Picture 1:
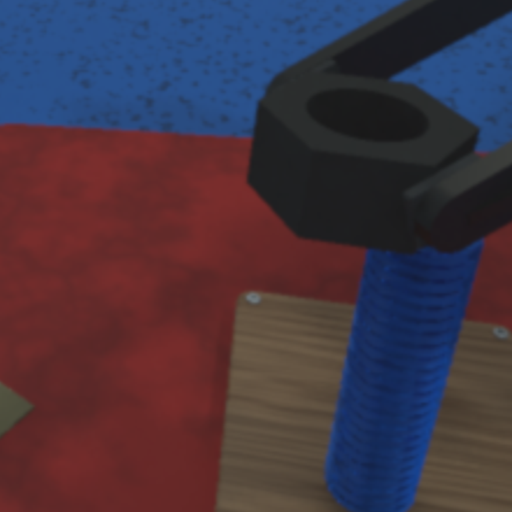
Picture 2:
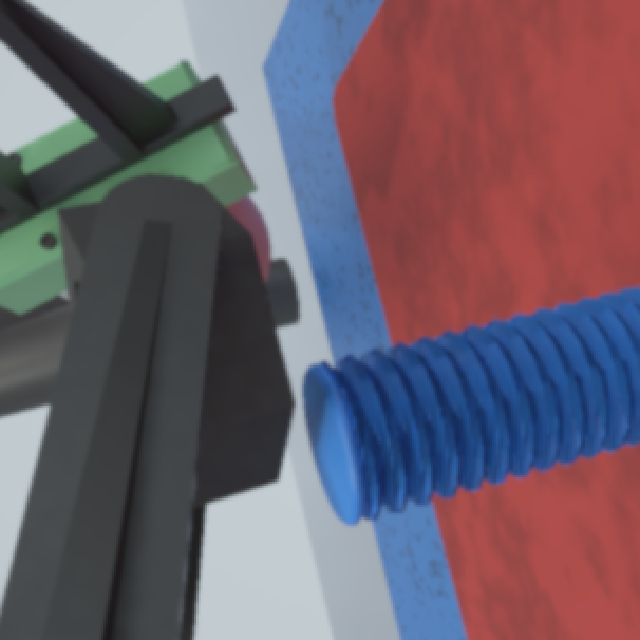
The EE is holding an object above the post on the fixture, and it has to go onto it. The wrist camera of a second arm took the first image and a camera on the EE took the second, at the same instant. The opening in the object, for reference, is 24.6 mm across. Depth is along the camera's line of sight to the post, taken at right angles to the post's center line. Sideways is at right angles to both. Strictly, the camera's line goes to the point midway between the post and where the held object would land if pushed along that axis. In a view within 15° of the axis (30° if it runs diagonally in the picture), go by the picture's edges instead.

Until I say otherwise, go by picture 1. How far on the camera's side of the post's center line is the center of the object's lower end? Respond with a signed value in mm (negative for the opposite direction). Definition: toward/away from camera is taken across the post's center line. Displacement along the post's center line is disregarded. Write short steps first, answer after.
Picture 1: leading end at [349, 198], post at [430, 217]
Picture 2: leading end at [241, 331], post at [325, 446]
Let g be the gap along the axis, d the offset away from picture 1's camera, and s the offset to the right in picture 1
s ≈ -17.0 mm
In picture 1 it looks 0.1 mm out along the axis: 0.83 g + 0.56 d + 0.03 s = 0.1
In picture 2 it looks 7.7 mm out along the axis: 0.98 g - 0.2 d + 0.06 s = 7.7
Solving: g = 7.0 mm, d = -9.3 mm
Final answer: 9.3
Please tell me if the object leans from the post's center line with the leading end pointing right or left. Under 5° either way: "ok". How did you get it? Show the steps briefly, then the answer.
Leading end at [349, 198]
20 mm back along its center line: [366, 115]
If it were straight, that would be at [363, 118]
The difference has a component of 1.8 px right
At about 5.1 px/mm, that's 1.8 / 5.1 = 0.4 mm
Its tail end leans asin(0.4 / 20) = 1° that way, so its leading end points left
Final answer: ok
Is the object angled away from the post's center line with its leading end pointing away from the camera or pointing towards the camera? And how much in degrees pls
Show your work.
If it were straight, the object would be seen about 56° from end-on
It's seen about 60° from end-on
Its tail end leans 60 - 56 = 4° away from the camera, so its leading end points towards the camera
Final answer: 4° towards
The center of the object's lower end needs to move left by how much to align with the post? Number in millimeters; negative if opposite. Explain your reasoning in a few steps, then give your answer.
Leading end at [349, 198], post at [430, 217]
Gap along the axis ≈ 7.0 mm
Pushed straight on, it lands at [345, 223]
Its miss has a component of 82.1 px left
Scale that way ≈ 4.83 px/mm
Offset = 82.1 / 4.83 = 17.0 mm
Final answer: -17.0
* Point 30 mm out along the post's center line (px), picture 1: [457, 100]
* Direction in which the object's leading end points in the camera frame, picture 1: [-0.03, 0.89, 0.45]
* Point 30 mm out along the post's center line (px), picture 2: [106, 503]
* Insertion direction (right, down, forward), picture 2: [0.93, -0.21, 0.30]
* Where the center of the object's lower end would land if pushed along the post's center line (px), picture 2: [288, 321]
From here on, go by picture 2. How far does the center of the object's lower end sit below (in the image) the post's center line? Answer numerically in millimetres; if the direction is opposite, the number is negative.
-18.5
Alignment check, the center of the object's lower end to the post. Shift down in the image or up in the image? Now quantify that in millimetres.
18.5 mm down
